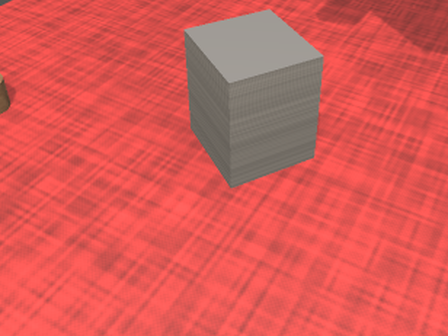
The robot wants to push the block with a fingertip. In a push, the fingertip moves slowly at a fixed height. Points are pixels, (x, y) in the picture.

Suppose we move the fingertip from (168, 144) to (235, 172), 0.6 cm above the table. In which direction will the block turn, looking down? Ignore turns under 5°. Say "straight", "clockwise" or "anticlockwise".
anticlockwise
